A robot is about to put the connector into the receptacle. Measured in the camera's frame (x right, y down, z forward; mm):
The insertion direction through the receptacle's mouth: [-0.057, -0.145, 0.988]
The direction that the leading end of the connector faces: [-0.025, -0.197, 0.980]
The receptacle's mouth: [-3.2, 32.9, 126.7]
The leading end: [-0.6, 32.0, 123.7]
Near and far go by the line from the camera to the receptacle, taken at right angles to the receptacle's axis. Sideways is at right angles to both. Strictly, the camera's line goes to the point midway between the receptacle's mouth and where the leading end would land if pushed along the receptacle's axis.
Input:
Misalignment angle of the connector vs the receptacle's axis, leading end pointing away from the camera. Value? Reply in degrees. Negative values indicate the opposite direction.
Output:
-3
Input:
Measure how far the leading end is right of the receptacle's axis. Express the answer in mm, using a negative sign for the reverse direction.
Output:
+3
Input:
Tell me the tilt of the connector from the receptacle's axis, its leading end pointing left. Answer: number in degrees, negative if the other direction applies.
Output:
-2
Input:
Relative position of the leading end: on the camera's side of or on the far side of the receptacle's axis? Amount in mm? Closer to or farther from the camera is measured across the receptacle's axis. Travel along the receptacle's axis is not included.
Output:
1 mm to the camera's side
